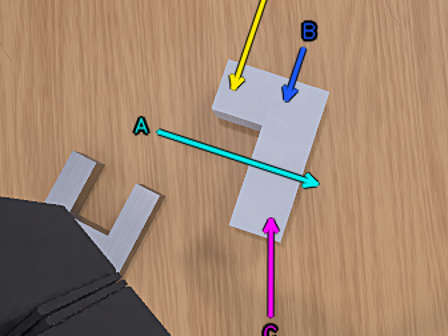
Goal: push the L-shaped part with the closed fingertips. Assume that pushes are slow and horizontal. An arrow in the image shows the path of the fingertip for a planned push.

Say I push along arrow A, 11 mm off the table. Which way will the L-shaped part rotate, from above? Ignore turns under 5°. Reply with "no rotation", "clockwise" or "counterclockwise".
counterclockwise
